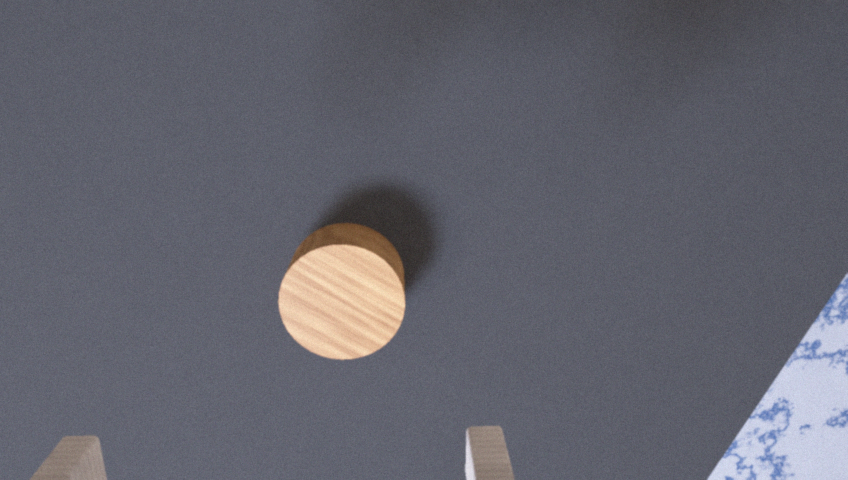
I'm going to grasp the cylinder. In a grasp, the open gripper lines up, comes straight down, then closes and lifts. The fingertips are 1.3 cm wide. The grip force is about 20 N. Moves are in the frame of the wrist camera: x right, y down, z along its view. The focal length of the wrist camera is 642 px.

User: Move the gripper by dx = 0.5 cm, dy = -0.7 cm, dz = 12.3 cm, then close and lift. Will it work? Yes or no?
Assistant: No

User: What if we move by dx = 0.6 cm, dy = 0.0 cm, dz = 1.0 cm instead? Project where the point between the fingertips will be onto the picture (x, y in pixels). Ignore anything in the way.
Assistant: (314, 443)
